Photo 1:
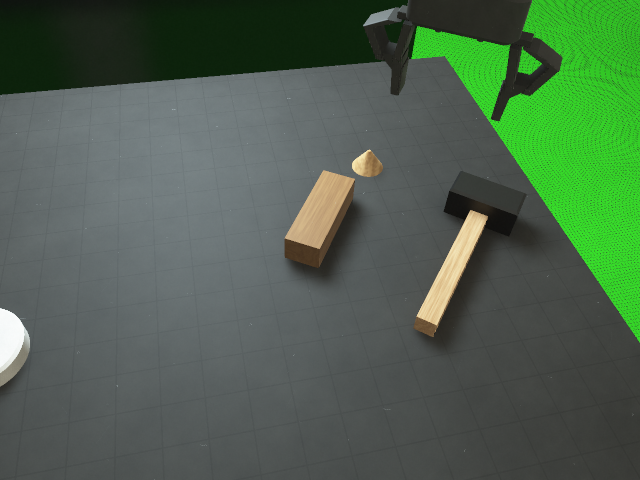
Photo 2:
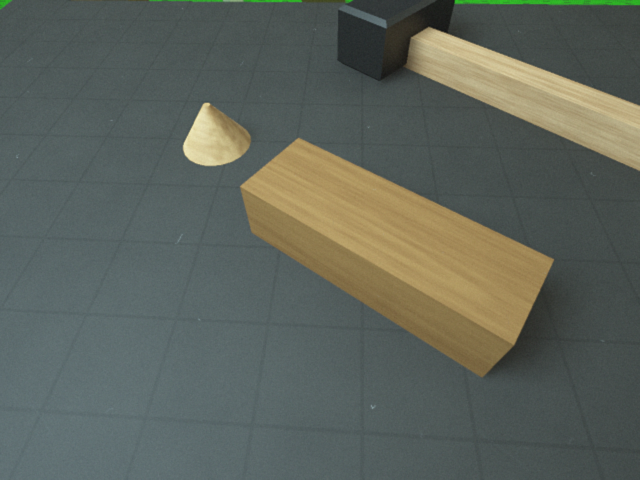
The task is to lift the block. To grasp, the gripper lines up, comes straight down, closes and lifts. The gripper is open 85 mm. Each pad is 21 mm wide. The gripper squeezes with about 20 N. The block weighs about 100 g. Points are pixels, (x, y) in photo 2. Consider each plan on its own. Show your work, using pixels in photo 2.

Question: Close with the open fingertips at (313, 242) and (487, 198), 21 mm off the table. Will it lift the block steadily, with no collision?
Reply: Way in: a finger hits the block at (305, 209).
Answer: No

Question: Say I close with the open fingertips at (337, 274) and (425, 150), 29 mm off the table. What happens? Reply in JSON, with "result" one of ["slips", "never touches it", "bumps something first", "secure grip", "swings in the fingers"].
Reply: Way in: clear.
The fingers overlap it by 4 mm from their tips.
Width at the pads: 41 mm
Once gripped, the pads press on it head-on.
Weight: about 100 g
Center of mass: (379, 244), 4 mm horizontally from the middle of where it's gripped
The pads can hold that.
Answer: {"result": "secure grip"}

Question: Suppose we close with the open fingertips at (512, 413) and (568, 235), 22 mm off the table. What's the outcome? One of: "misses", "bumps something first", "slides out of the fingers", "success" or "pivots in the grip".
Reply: Way in: clear.
The fingers overlap it by 12 mm from their tips.
Width at the pads: 41 mm
Once gripped, the pads press on it head-on.
Weight: about 100 g
Center of mass: (379, 244), 61 mm horizontally from the middle of where it's gripped
The pads can hold that.
Answer: success

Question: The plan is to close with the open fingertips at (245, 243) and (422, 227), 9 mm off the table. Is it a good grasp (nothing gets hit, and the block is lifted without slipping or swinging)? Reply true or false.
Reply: Way in: a finger hits the block at (439, 210).
Answer: false

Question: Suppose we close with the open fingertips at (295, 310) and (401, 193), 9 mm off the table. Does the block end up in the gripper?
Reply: Way in: clear.
The fingers overlap it by 24 mm from their tips.
Width at the pads: 41 mm
Once gripped, the pads press on it head-on.
Weight: about 100 g
Center of mass: (379, 244), 11 mm horizontally from the middle of where it's gripped
The pads can hold that.
Answer: Yes

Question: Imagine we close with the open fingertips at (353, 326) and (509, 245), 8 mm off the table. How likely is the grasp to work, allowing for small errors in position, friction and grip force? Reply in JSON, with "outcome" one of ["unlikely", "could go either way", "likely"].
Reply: Way in: clear.
The fingers overlap it by 25 mm from their tips.
Width at the pads: 55 mm
Once gripped, the pads press on it about 10° from head-on.
Weight: about 100 g
Center of mass: (379, 244), 27 mm horizontally from the middle of where it's gripped
The pads can hold that.
Answer: {"outcome": "likely"}

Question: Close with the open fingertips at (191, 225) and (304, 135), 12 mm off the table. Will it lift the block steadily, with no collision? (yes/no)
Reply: Way in: clear.
Between the pads: nothing. They close 6 mm to the side of it.
Answer: no

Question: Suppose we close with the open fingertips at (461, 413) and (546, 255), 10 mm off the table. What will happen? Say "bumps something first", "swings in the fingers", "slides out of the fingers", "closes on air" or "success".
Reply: Way in: clear.
The fingers overlap it by 23 mm from their tips.
Width at the pads: 41 mm
Once gripped, the pads press on it head-on.
Weight: about 100 g
Center of mass: (379, 244), 59 mm horizontally from the middle of where it's gripped
The pads can hold that.
Answer: success
